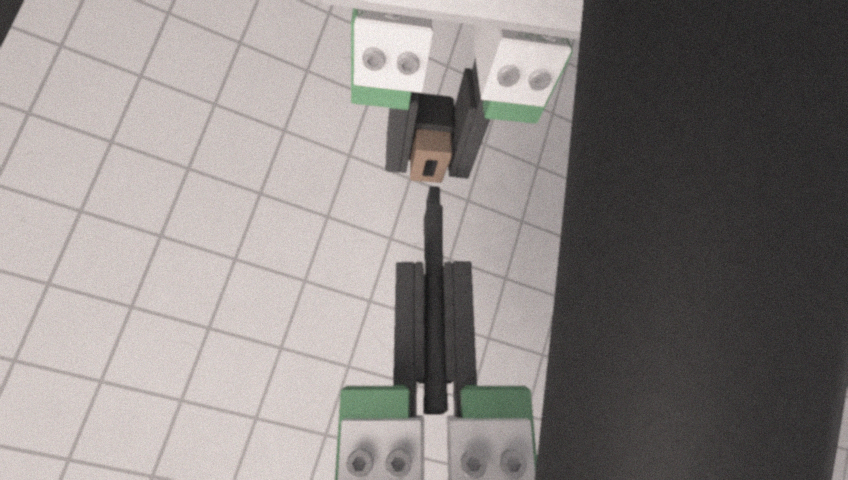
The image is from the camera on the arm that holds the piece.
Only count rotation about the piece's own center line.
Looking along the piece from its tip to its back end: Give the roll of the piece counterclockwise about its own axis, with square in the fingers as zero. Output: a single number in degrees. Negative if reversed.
9
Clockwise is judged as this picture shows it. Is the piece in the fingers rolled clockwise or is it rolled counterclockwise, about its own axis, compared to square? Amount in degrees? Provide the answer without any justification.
clockwise, 9°
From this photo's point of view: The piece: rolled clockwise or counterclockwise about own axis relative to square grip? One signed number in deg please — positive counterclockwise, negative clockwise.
-9
